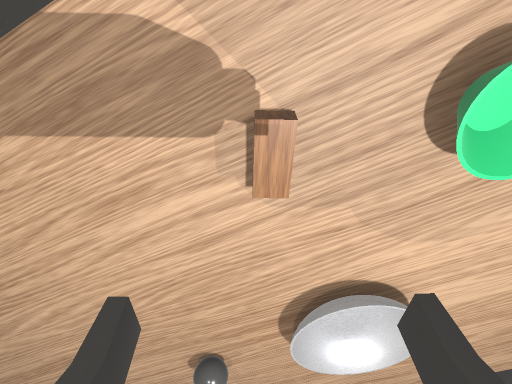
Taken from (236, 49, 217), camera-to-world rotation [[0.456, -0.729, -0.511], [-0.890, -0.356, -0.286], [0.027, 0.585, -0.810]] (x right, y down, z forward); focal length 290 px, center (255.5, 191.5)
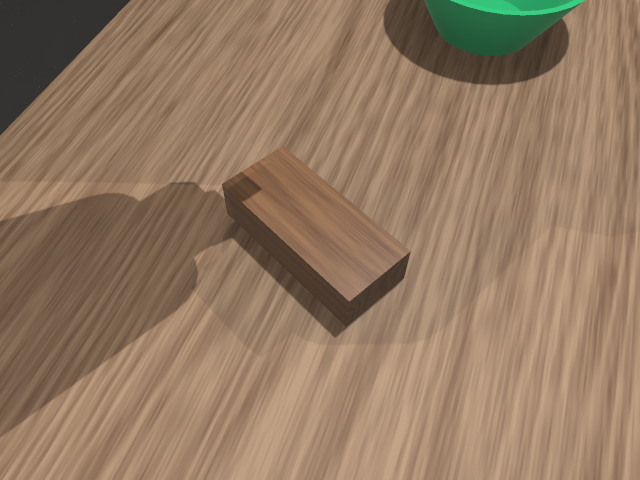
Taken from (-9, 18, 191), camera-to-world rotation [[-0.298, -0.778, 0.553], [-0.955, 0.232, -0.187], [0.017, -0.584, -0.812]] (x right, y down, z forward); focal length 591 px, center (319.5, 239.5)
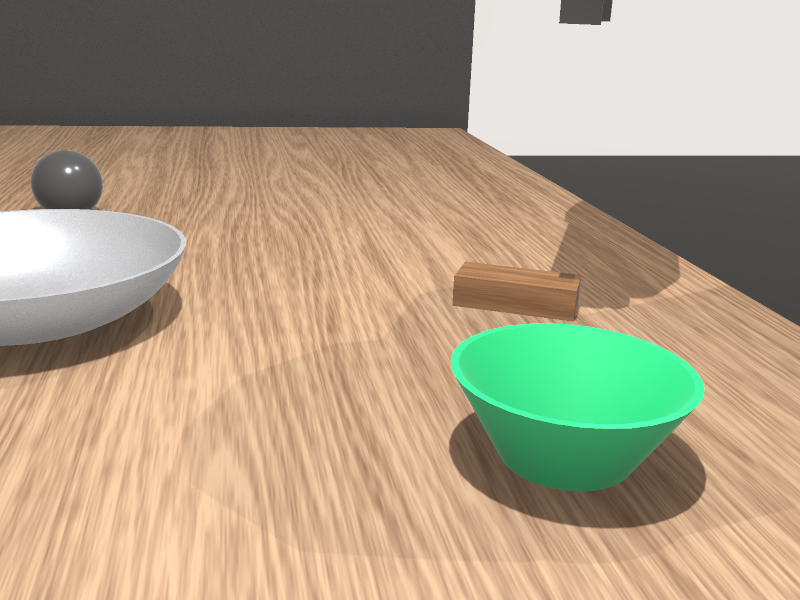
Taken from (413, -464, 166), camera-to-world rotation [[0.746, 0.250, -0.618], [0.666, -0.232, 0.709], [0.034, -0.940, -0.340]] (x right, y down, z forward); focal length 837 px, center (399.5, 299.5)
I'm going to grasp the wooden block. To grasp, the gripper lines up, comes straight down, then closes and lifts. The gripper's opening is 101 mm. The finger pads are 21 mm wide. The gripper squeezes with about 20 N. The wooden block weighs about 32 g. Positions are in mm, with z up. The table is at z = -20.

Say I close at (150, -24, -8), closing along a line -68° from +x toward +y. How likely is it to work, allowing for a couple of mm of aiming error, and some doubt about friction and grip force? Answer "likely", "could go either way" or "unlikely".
likely

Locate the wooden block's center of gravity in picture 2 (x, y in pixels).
(312, 230)
